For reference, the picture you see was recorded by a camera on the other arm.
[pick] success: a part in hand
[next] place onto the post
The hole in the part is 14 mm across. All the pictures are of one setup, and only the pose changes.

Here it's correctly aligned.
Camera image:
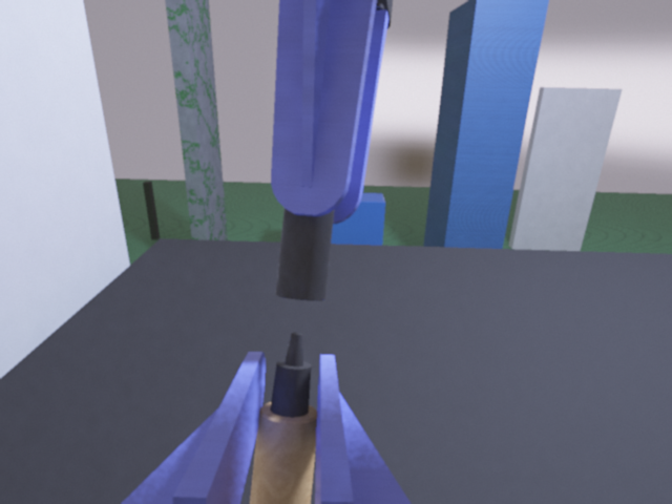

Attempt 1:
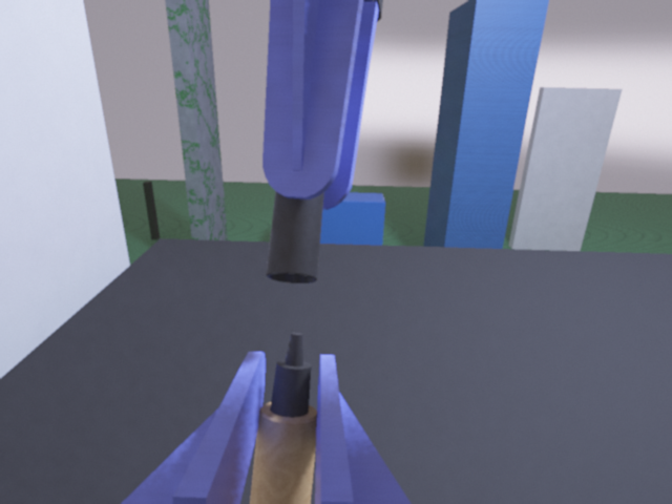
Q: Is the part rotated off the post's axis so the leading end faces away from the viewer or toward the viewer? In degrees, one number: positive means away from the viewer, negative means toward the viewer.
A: -15
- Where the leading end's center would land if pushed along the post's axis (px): (286, 334)

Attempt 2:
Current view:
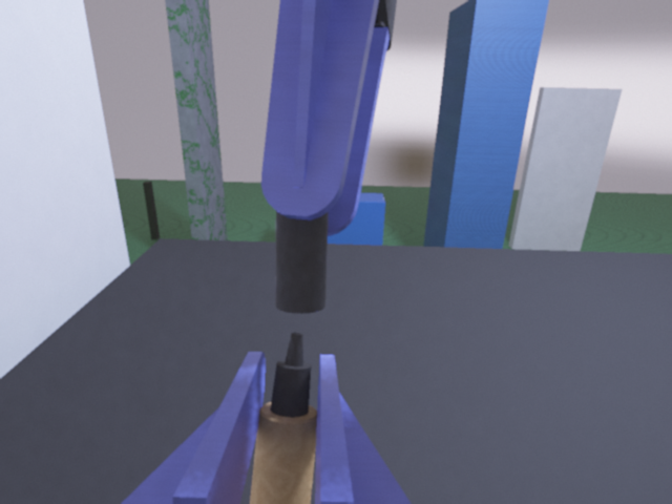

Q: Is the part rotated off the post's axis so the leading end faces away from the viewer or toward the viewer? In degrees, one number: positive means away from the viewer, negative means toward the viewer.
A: 10
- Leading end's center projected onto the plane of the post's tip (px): (297, 333)

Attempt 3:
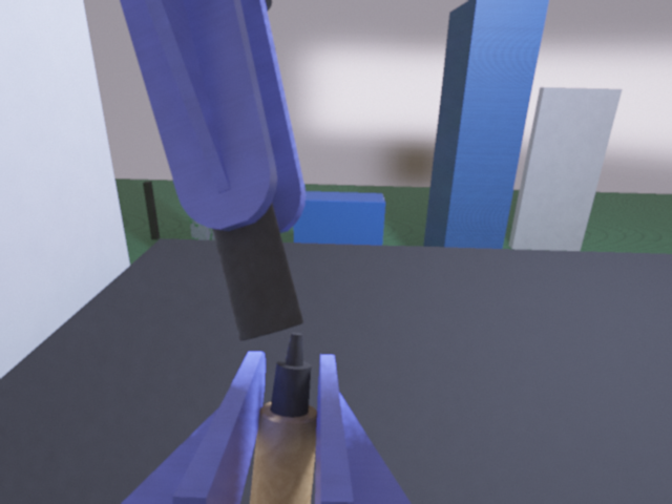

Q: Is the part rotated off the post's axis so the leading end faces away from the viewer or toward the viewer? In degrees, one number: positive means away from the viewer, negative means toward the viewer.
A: -7
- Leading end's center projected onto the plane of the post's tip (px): (270, 354)

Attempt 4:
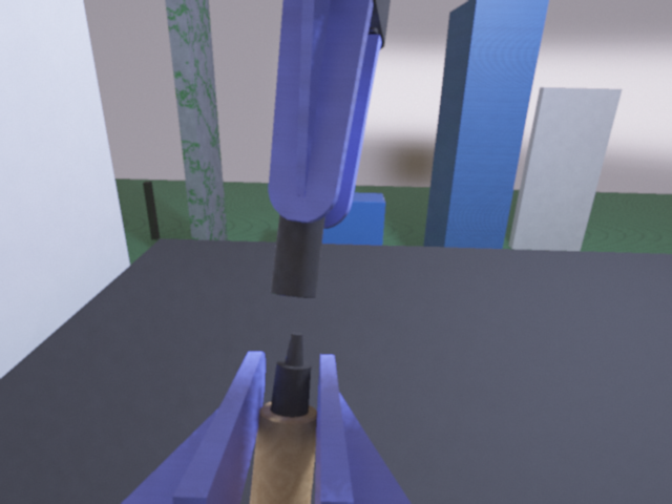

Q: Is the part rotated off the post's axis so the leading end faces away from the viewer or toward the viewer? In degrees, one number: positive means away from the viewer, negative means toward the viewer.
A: -2
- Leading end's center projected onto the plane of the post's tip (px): (290, 326)

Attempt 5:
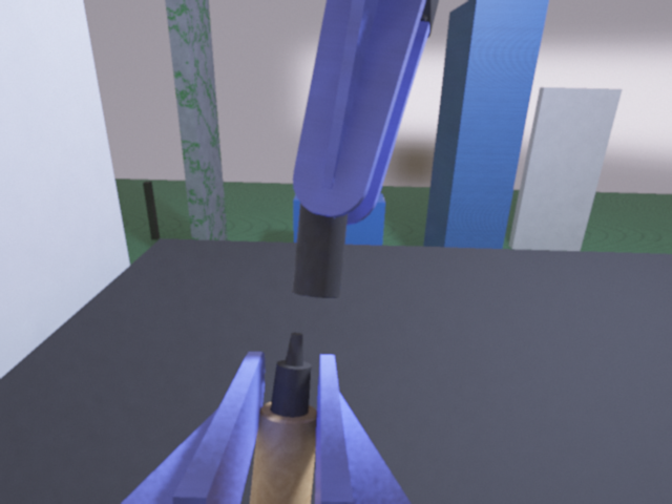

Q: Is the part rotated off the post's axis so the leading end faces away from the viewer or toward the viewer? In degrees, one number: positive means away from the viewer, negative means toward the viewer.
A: 2
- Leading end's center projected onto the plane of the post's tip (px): (312, 332)

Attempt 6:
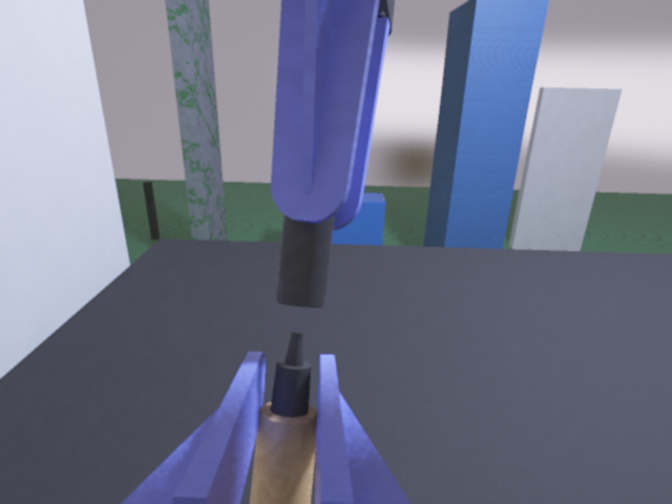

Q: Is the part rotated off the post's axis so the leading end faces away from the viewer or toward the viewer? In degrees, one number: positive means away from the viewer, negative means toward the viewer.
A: 0
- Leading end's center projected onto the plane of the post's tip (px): (297, 333)

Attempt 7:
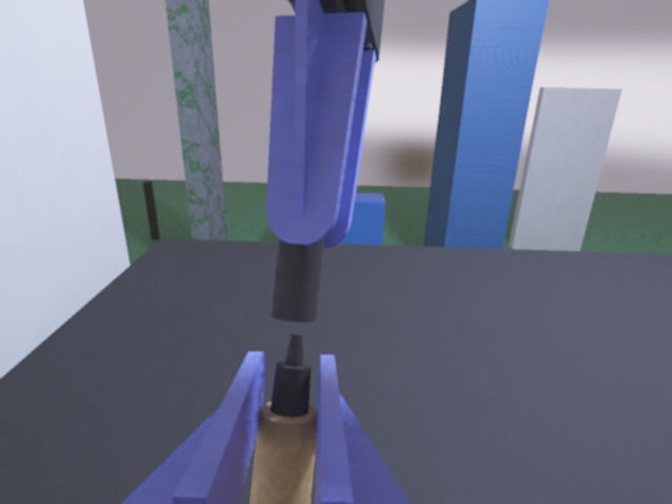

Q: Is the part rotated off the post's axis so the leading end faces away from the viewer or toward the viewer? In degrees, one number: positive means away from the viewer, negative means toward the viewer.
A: 0
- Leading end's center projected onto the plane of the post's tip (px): (292, 327)
